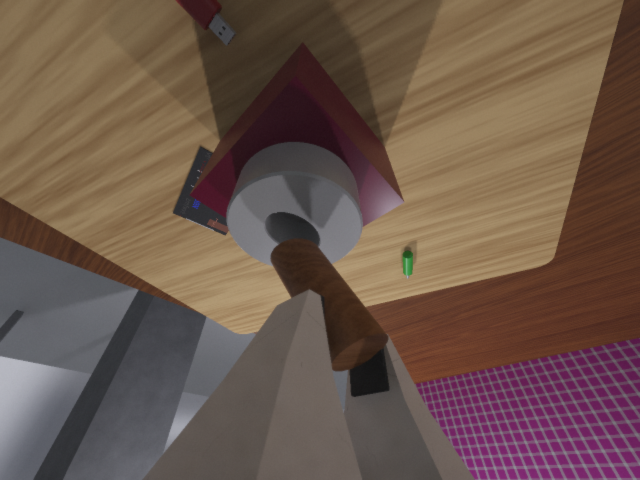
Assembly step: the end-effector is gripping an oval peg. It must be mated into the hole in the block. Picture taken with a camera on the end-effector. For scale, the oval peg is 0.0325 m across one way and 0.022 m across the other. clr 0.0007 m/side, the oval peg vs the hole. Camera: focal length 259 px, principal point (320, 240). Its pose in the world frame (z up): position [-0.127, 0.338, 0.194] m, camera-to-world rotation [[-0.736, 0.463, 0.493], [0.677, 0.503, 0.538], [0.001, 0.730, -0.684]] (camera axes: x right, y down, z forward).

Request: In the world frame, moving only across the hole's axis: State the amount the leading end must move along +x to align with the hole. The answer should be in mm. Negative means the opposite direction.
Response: 0.3
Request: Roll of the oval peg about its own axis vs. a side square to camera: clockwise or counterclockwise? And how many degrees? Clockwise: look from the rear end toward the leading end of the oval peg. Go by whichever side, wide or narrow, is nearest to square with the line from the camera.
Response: counterclockwise, 24°
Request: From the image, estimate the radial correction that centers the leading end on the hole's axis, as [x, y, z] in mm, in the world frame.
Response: [0.3, -3.8, 0.0]
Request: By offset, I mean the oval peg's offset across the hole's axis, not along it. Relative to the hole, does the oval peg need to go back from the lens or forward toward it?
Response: Forward toward the lens, 2.2 mm.
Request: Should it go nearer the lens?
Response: Yes
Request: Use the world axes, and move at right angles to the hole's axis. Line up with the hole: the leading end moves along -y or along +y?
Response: -y
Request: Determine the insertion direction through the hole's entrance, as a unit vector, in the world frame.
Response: [0.00, 0.00, -1.00]
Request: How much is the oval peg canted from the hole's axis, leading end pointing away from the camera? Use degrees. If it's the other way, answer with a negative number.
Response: 7
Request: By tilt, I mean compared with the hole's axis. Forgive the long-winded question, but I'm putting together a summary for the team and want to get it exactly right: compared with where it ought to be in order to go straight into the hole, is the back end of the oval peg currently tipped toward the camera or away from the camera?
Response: Toward
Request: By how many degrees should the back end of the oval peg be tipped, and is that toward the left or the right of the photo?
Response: 29°, toward the left.
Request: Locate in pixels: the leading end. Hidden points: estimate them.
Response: (297, 256)
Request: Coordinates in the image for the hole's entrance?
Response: (293, 233)
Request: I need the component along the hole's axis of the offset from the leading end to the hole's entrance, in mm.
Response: 14.0 mm
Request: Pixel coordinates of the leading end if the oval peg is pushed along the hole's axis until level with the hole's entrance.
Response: (298, 236)
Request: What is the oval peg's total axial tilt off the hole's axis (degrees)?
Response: 30°
